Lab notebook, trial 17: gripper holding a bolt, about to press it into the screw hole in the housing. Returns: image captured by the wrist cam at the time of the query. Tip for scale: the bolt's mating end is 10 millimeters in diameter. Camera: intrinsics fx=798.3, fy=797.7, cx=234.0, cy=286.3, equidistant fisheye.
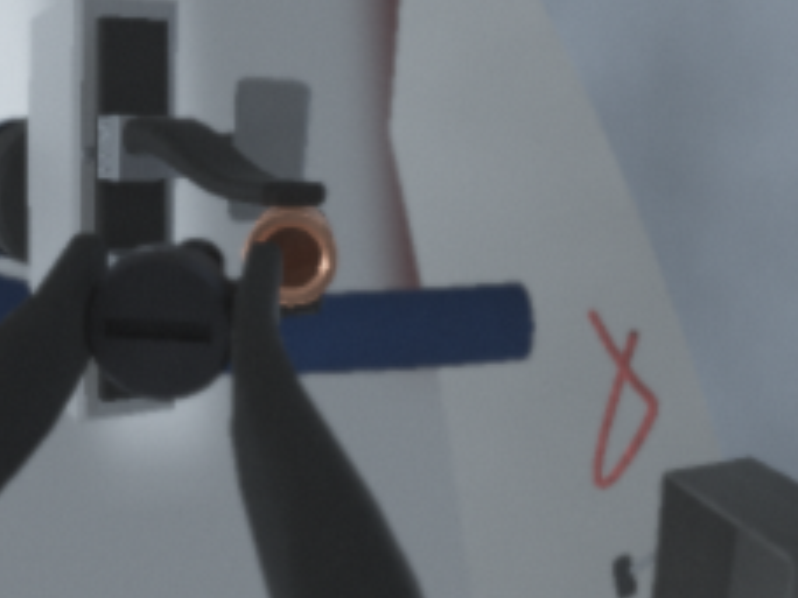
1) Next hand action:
Swing the bolt's rear end 3° toward the top of the picture, pivoting on its tip. Move the bolt 15.2 mm to the right. Then slide it straight in.

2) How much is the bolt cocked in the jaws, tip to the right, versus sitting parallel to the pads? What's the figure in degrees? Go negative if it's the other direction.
-1

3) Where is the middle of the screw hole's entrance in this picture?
[290, 258]

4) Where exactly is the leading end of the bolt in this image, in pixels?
[197, 265]

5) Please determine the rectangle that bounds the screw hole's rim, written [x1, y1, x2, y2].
[259, 227, 322, 289]

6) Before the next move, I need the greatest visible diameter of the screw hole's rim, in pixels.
63 px

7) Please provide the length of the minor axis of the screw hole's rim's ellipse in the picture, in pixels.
62 px

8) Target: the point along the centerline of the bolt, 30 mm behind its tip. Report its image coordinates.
[169, 311]

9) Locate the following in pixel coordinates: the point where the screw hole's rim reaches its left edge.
[259, 258]

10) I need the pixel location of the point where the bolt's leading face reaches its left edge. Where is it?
[169, 265]

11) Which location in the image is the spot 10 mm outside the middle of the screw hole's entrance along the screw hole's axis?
[289, 267]

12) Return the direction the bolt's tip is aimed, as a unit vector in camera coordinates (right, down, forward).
[0.08, -0.22, 0.97]

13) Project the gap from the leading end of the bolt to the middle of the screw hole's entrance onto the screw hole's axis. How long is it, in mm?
Can't tell exactly when looking along the axis: probably 7 to 22 mm. A side view would help.

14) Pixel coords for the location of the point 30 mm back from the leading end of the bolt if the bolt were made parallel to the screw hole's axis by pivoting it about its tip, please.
[167, 301]

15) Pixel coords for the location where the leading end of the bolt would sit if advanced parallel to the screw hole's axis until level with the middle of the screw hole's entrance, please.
[206, 256]

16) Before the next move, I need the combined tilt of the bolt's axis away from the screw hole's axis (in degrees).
3°
